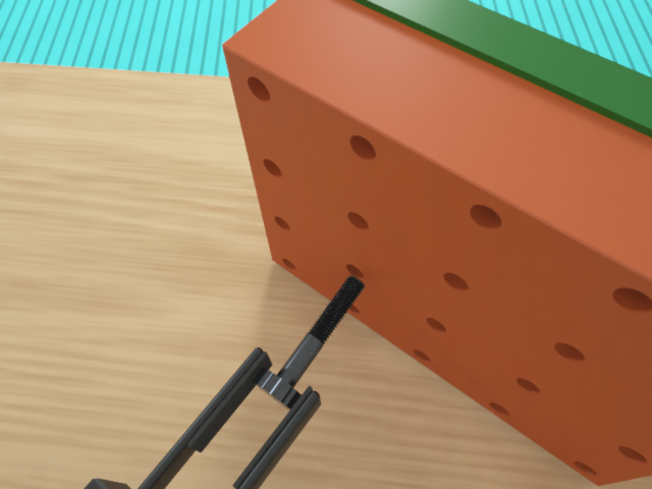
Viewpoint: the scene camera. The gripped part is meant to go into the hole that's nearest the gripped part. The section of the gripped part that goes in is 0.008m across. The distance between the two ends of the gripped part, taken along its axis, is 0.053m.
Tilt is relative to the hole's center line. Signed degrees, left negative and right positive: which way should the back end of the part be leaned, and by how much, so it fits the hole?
-3°
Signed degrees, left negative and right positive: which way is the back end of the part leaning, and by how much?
+3°
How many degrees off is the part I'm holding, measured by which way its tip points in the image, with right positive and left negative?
-3°
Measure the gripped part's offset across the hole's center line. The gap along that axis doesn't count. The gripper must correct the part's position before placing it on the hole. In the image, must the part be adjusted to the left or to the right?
To the left
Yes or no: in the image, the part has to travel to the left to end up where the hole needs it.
Yes
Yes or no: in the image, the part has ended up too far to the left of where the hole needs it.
No
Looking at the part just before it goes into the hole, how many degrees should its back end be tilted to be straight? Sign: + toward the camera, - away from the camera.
+4°
